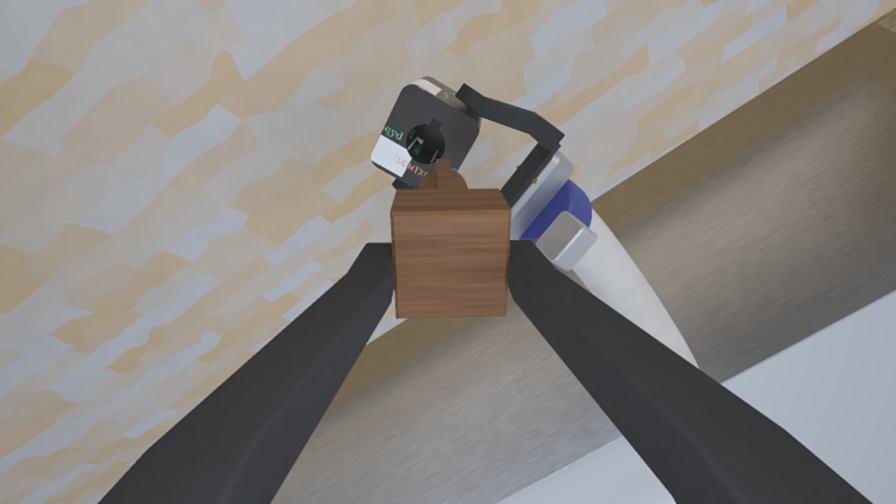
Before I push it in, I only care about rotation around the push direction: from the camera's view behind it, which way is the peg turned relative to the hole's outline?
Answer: Counterclockwise

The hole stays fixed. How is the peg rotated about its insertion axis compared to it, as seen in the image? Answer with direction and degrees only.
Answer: counterclockwise 29 degrees

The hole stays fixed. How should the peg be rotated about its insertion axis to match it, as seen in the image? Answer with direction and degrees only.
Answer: clockwise 29 degrees

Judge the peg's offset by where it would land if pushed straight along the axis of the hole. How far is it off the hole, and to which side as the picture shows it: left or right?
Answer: 17.9 mm to the right

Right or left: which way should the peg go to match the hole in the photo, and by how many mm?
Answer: Left, 17.9 mm

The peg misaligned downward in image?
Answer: Yes

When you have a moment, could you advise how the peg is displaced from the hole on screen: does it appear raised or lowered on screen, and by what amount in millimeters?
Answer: Lowered, 7.9 mm

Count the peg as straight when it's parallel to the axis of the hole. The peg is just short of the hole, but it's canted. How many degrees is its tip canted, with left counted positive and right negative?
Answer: +8°

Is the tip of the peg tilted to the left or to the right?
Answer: The tip is tilted to the left.

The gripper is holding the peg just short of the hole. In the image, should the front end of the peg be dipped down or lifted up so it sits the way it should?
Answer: up

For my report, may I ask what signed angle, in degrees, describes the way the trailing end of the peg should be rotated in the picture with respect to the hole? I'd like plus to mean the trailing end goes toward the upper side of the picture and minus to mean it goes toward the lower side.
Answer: -4°

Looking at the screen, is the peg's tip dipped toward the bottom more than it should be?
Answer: Yes
